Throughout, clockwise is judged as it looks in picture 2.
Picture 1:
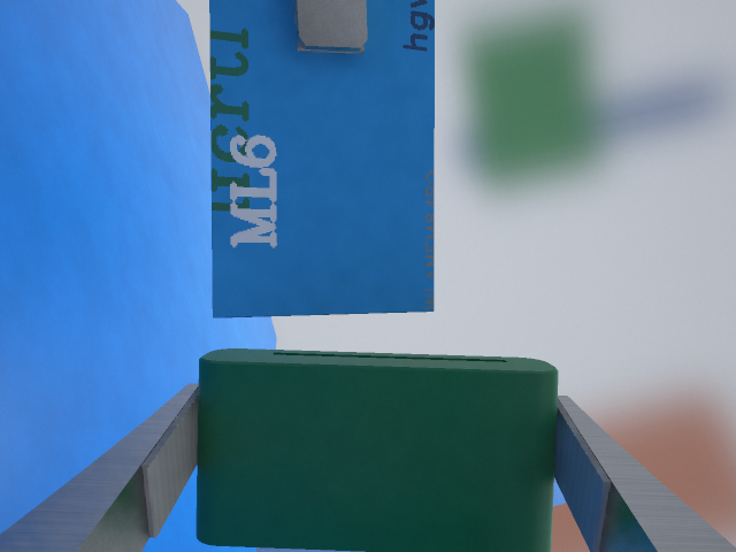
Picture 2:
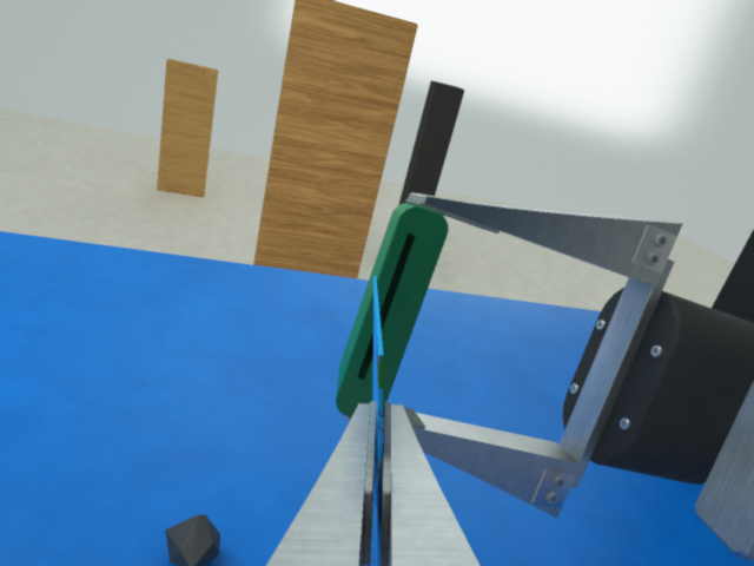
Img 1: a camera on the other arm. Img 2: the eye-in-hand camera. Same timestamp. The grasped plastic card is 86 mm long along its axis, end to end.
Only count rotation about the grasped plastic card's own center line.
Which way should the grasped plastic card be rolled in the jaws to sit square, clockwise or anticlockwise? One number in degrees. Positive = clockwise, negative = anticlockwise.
1.5
